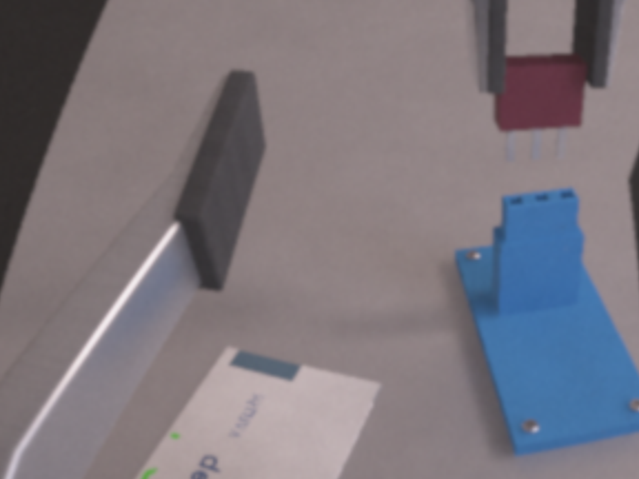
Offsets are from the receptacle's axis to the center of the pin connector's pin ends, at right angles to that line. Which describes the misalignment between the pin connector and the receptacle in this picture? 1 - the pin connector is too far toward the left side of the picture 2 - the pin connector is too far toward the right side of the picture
1

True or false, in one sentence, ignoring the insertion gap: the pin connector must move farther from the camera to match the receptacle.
False, it must not move farther from the camera.

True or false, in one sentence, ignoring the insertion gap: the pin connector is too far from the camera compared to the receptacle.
True, it is too far from the camera.

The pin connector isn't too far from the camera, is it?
Yes, it is.
